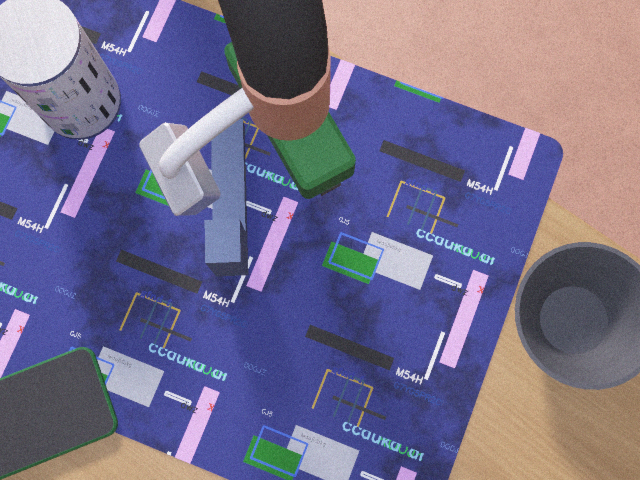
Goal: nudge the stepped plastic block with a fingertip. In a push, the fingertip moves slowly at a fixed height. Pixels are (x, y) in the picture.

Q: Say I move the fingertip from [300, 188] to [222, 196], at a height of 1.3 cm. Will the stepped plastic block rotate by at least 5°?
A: Yes.
